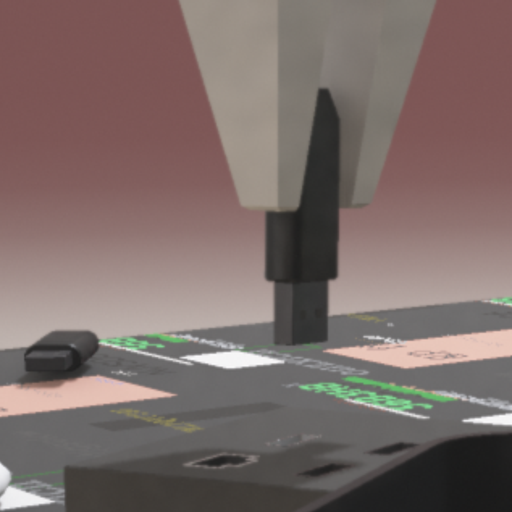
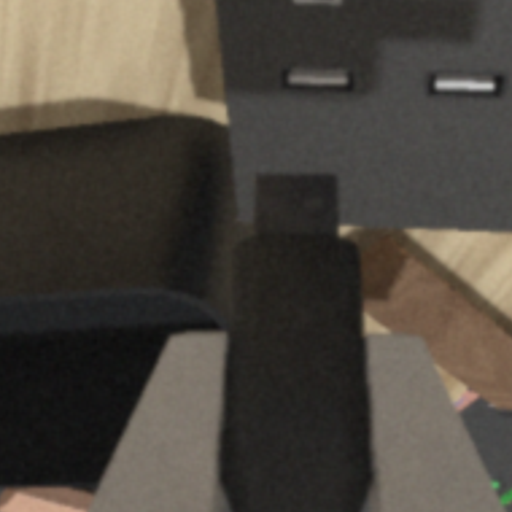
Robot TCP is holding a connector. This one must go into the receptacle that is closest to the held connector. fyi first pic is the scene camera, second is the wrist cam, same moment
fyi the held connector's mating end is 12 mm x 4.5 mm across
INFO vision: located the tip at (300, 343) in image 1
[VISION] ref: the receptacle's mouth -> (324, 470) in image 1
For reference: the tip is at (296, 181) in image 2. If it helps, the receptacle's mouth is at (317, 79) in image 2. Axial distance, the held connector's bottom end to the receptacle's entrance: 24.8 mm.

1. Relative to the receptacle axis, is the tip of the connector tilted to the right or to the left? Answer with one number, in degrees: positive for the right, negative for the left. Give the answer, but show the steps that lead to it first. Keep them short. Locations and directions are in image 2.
Tip at (296, 181)
30 mm back along its center line: (296, 374)
If it were straight, that would be at (280, 374)
The difference has a component of 15.9 px to the right
At about 8.11 px/mm, that's 15.9 / 8.11 = 2.0 mm
Its rear end leans asin(2.0 / 30) = 4° that way, so its tip points to the left
=> -4

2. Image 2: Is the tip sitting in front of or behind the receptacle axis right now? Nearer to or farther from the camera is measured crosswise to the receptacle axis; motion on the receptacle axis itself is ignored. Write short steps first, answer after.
Image 2: tip at (296, 181), receptacle at (317, 79)
Image 1: tip at (300, 343), receptacle at (324, 470)
Let g be the gap along the axis, d the offset away from image 2's camera, and s the offset to the right in image 2
s ≈ -2.1 mm
In image 2 it looks 15.3 mm out along the axis: 0.71 g + 0.71 d + 0.01 s = 15.3
In image 1 it looks 24.4 mm out along the axis: 0.98 g - 0.11 d + 0.15 s = 24.4
Solving: g = 24.9 mm, d = -3.3 mm
=> In front

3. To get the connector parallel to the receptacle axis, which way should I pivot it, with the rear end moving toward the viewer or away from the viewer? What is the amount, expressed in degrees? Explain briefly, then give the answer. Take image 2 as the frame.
If it were straight, the connector would be seen about 52° from end-on
It's seen about 52° from end-on
Its rear end leans 52 - 52 = 0°
=> 0 degrees
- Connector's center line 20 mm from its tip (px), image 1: (302, 238)
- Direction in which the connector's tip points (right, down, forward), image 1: [-0.02, 1.00, 0.08]
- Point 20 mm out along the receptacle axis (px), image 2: (311, 171)
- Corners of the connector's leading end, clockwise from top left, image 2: (255, 172), (337, 172), (336, 191), (256, 191)
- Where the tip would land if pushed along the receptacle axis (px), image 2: (306, 65)
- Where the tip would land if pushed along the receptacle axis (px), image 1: (304, 470)
